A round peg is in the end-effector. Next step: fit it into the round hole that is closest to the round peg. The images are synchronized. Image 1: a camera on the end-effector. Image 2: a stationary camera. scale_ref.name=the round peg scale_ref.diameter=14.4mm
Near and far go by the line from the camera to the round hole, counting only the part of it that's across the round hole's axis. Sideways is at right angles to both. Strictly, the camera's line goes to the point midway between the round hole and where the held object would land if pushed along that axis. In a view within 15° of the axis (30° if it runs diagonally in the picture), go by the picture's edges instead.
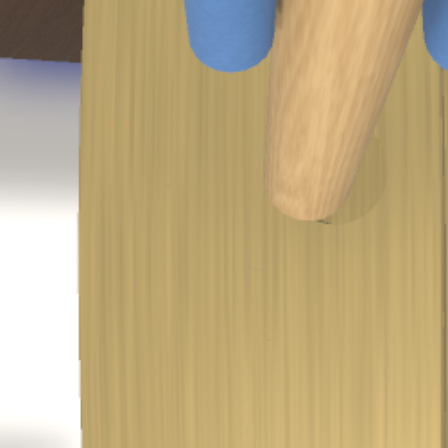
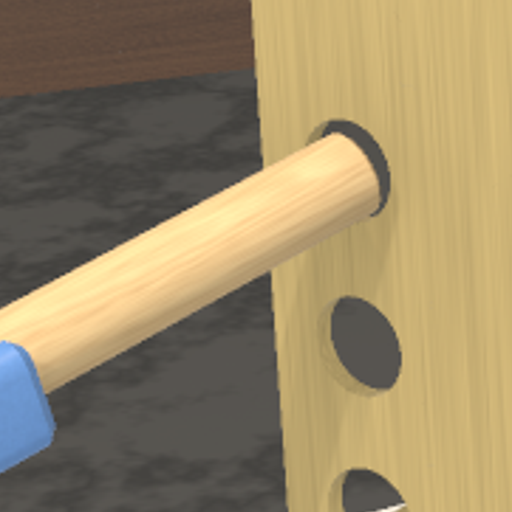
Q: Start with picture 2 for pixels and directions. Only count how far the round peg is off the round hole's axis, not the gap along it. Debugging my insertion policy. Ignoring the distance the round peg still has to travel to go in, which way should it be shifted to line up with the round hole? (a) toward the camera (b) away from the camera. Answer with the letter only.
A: b
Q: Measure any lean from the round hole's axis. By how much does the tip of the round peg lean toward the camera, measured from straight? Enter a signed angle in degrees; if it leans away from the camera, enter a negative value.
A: 22.0°
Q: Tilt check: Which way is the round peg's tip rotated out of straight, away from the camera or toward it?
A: The tip is rotated 22.0° toward the camera.
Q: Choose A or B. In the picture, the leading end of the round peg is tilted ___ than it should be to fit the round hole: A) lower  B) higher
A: B
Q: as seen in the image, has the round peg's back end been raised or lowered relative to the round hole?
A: it's been lowered.
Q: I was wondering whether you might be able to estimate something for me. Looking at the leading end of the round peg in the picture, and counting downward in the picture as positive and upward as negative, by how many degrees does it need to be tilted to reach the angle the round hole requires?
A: +3.8°
